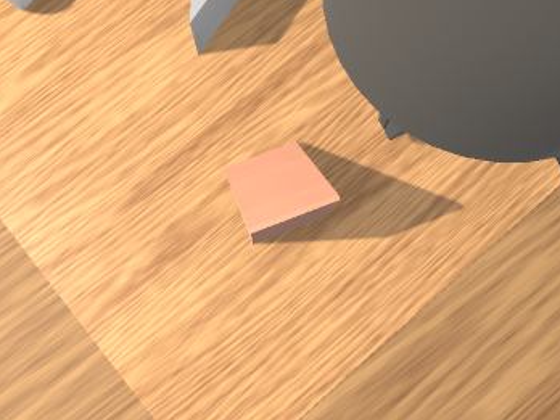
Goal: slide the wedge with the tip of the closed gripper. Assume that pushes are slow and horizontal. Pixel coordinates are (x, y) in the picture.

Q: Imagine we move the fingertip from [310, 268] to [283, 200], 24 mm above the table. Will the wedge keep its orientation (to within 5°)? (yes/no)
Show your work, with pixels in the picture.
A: In the picture, it goes mostly up.
The center of mass is at [279, 197]. Projected to the push's height, it's at [280, 192].
The push's line passes through the center of mass.
Pushing up, through the center of mass, slides it with almost no turn.
Answer: yes
